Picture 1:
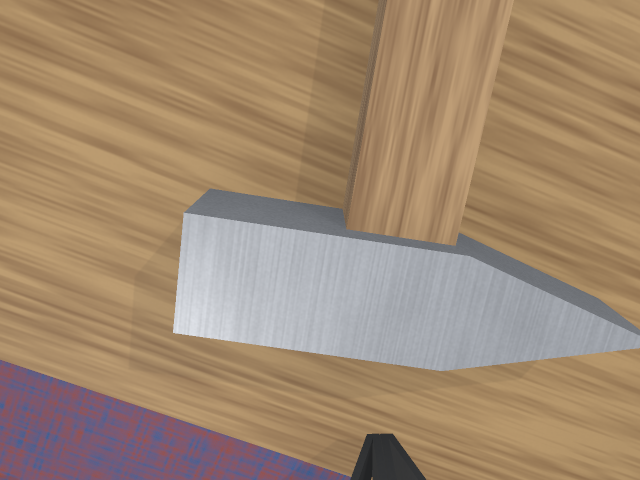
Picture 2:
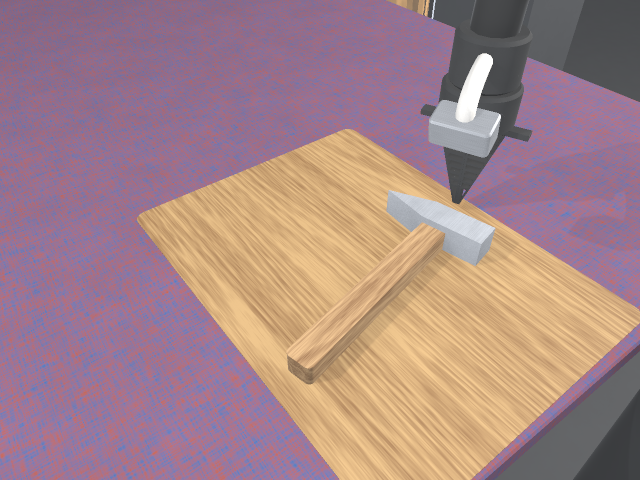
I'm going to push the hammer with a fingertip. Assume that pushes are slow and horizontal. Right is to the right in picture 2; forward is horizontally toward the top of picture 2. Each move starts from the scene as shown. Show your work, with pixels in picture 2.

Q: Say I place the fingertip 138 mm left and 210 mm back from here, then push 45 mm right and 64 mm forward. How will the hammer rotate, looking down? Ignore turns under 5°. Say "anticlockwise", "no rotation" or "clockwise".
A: Center of mass: (436, 233)
Path: (332, 369) to (382, 304)
The line of the push goes through the center of mass.
That leaves almost no lever to turn it.
Answer: no rotation

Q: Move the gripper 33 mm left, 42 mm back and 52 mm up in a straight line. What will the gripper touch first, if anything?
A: Path of the gripper's tip: (457, 200) to (440, 183)
Height above the table: 11 mm to 63 mm
Nothing is in the way.
Answer: Nothing

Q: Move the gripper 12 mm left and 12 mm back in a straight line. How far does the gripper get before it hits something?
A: Path of the gripper's tip: (457, 200) to (448, 207)
Height above the table: 11 mm to 11 mm
Nothing is in the way.
Answer: All the way
